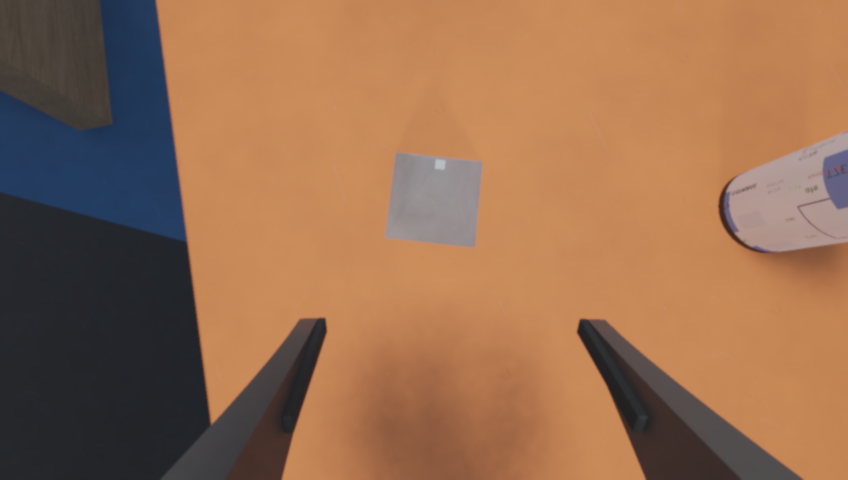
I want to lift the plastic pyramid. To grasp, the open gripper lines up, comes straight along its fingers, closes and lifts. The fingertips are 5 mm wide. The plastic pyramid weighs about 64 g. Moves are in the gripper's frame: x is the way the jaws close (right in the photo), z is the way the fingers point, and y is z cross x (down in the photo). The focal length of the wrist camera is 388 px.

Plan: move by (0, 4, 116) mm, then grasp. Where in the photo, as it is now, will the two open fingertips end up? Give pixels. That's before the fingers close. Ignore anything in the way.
(373, 198) and (500, 199)

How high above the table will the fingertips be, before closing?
27 mm

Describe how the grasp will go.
It's held firmly, and lifts cleanly.

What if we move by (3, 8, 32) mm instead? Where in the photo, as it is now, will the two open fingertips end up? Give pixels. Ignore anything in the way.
(356, 286) and (550, 287)

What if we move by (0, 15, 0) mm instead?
(331, 365) and (567, 366)
